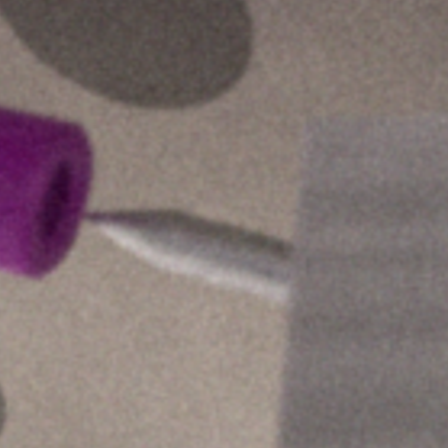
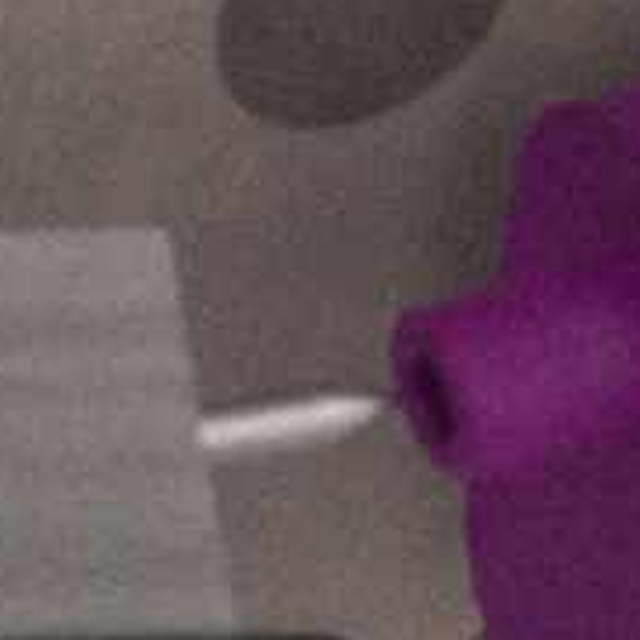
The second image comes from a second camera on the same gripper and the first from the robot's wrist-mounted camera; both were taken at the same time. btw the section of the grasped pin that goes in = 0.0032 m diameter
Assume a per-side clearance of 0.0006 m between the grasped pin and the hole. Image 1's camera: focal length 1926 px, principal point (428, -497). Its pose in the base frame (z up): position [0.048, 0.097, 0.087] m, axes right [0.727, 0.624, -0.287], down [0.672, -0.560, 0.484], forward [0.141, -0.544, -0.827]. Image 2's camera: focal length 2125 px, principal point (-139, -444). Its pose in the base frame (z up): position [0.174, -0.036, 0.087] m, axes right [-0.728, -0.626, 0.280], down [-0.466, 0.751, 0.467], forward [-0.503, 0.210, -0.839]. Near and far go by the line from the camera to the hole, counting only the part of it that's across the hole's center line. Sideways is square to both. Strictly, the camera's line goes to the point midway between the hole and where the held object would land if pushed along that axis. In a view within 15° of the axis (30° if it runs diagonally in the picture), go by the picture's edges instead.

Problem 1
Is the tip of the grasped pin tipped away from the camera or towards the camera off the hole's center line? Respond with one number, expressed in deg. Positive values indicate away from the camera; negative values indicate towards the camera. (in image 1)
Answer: -6
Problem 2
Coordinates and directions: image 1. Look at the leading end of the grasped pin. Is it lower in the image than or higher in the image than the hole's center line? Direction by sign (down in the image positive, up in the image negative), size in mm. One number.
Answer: 0.4
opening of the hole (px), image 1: (62, 201)
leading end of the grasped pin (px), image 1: (87, 215)
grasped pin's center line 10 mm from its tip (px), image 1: (253, 263)
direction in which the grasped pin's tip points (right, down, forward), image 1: [-0.96, -0.20, 0.19]
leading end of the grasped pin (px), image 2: (402, 399)
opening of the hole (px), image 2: (426, 396)
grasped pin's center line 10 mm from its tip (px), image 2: (227, 431)
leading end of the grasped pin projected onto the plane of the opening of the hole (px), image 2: (429, 391)
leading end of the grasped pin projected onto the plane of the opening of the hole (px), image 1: (62, 209)
